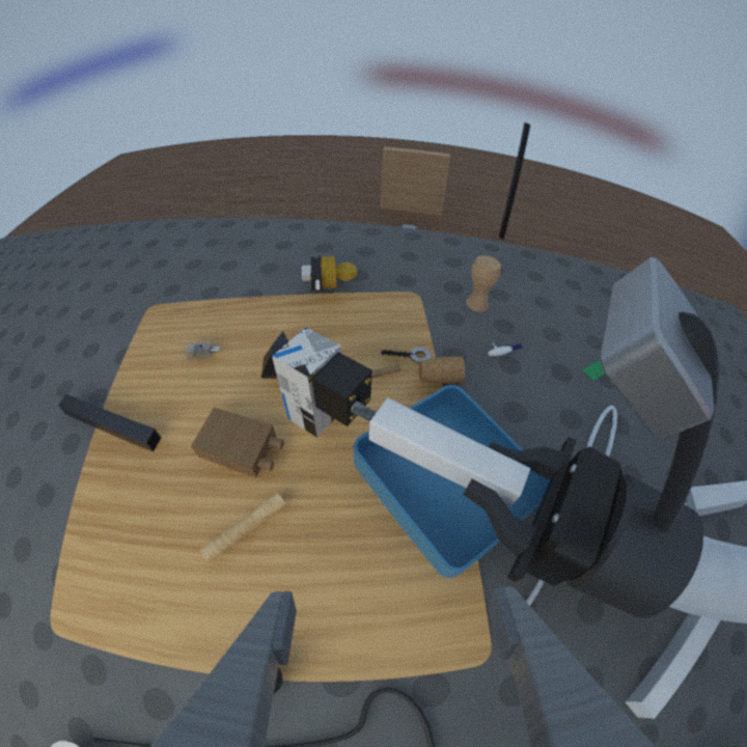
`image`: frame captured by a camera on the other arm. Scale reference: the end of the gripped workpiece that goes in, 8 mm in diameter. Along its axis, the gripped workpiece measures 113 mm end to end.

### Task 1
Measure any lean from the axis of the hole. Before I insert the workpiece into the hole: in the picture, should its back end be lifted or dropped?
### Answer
Dropped
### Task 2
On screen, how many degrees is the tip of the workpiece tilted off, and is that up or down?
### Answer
3°, down
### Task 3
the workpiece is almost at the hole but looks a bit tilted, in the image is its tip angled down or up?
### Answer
its tip is angled down.
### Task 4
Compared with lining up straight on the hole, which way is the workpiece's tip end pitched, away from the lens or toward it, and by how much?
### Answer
Toward the lens, 2°
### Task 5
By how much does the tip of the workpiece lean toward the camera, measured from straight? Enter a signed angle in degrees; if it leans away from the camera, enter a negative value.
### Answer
2°
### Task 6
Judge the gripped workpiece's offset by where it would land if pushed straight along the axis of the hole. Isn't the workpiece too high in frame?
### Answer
No
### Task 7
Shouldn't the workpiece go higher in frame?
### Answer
Yes
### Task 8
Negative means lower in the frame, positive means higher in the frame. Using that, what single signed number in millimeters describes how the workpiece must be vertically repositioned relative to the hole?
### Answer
+3.1 mm
